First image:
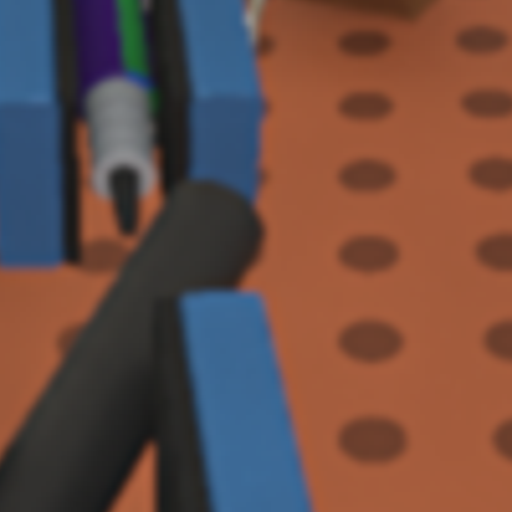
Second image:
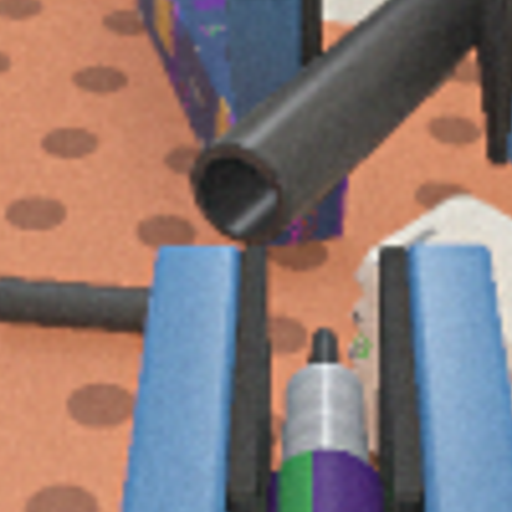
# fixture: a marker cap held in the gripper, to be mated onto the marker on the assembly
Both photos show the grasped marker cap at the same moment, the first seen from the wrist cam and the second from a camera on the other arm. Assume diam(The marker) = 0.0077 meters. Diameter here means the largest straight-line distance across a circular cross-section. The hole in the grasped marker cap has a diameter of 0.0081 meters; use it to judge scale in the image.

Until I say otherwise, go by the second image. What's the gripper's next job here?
Tilt the marker cap's tail end 27° to the left, pivoting on its leading end. Shift the marker cap 0.83 cm to the right and 0.89 cm further from the camera. Then push it straight on.
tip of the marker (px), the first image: (128, 230)
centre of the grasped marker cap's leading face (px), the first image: (215, 220)
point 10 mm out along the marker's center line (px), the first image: (134, 294)
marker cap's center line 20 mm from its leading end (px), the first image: (133, 355)
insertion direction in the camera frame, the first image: [-0.05, -0.69, 0.72]
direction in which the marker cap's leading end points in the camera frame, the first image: [0.41, -0.65, 0.64]
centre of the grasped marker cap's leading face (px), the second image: (238, 196)
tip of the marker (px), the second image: (324, 337)
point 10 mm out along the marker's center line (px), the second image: (323, 278)
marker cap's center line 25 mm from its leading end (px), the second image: (356, 91)
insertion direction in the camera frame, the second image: [0.02, 0.57, -0.82]
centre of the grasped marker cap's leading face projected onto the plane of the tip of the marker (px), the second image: (234, 252)
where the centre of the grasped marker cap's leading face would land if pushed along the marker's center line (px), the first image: (206, 158)
